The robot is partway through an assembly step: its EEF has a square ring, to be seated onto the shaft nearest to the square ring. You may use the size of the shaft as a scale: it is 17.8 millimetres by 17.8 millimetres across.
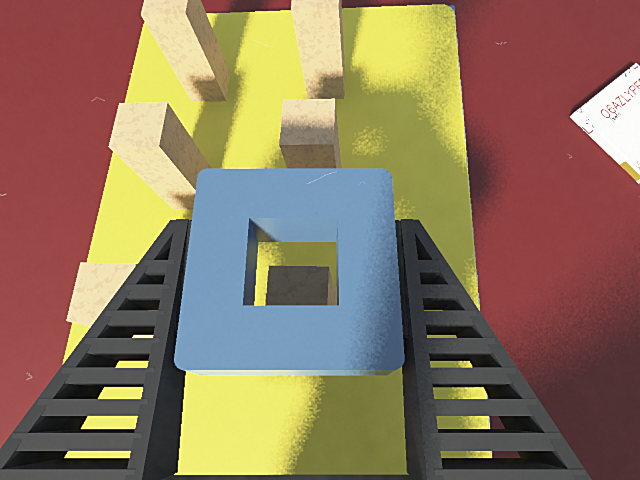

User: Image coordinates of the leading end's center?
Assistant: (296, 279)

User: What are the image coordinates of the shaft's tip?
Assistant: (296, 295)

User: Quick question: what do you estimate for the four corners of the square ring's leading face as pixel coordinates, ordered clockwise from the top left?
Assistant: (213, 197), (383, 197), (393, 375), (193, 375)

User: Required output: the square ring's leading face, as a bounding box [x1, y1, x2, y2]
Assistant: [193, 197, 393, 375]

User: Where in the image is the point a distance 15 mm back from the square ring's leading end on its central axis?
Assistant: (292, 260)

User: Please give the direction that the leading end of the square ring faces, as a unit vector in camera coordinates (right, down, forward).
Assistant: [0.00, 0.38, 0.93]

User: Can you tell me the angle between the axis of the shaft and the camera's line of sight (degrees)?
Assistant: 14.7 degrees

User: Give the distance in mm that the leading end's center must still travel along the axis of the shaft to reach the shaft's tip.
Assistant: Unclear from nearly end-on: roughly 11 to 24 mm. A side view would help.

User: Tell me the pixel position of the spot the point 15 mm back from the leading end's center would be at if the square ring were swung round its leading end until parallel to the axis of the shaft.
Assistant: (286, 262)

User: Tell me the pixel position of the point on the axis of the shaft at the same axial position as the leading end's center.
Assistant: (288, 284)

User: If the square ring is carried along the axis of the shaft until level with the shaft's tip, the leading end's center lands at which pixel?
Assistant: (303, 291)

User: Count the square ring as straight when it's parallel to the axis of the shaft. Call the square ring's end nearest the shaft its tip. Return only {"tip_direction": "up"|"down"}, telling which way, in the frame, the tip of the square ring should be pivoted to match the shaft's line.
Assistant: {"tip_direction": "up"}

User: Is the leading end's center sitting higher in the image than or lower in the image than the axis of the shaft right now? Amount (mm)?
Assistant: Higher, 1.3 mm

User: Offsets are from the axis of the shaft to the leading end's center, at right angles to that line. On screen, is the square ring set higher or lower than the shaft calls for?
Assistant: higher

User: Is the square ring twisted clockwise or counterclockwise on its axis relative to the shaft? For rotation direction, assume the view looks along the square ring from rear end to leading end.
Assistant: Counterclockwise

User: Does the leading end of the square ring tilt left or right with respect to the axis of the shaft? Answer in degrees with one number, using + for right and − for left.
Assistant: -4.7

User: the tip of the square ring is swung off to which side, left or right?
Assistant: left

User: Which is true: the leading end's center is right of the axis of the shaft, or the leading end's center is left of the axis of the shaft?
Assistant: Right
